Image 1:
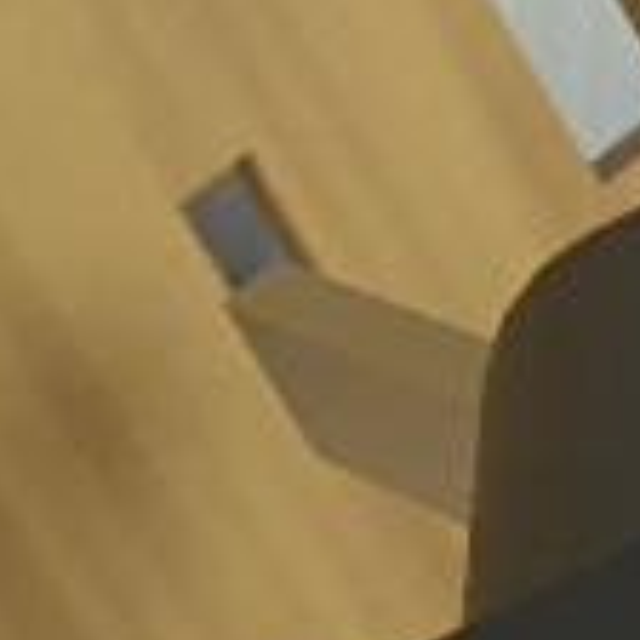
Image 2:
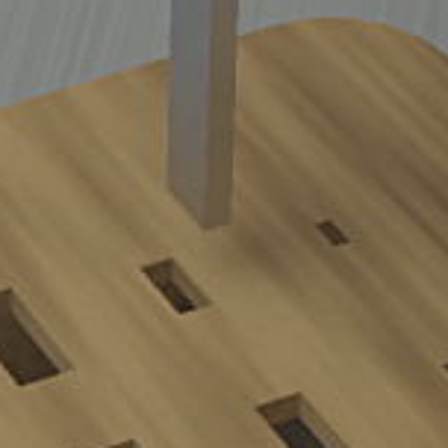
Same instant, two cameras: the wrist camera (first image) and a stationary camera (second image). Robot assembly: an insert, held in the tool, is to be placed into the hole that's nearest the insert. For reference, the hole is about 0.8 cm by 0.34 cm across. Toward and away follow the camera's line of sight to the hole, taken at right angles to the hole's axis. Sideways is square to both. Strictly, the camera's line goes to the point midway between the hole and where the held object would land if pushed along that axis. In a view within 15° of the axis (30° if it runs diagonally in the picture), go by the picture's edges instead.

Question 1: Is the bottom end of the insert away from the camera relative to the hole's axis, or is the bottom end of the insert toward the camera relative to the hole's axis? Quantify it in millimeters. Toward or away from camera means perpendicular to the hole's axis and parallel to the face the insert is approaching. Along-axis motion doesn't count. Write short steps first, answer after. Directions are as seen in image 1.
Image 1: leading end at [294, 356], hole at [264, 262]
Image 2: leading end at [198, 208], hole at [176, 284]
Let g be the gap along the axis, d the offset away from image 1's camera, and s the offset downward in image 1
s ≈ 3.0 mm
In image 1 it looks 2.4 mm out along the axis: 0.43 g + 0.9 d - 0.02 s = 2.4
In image 2 it looks 7.0 mm out along the axis: 0.79 g + 0.28 d + 0.54 s = 7.0
Solving: g = 7.0 mm, d = -0.6 mm
=> Toward, 0.6 mm
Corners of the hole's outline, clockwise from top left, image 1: [182, 208], [248, 156], [345, 315], [280, 368]
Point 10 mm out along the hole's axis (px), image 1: [369, 301]
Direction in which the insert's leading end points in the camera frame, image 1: [-0.46, 0.04, 0.89]
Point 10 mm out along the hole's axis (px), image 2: [176, 198]
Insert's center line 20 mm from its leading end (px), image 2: [203, 30]
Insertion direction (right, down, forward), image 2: [0.02, 0.82, 0.57]
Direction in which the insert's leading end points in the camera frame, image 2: [0.01, 0.82, 0.57]
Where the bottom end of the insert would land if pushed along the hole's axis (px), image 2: [197, 269]
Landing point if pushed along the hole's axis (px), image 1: [221, 326]
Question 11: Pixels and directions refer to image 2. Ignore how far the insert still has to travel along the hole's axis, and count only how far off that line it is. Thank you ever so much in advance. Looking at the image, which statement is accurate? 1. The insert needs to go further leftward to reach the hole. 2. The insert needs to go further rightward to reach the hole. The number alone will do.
1
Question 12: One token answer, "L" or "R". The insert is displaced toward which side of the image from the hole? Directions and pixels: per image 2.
R
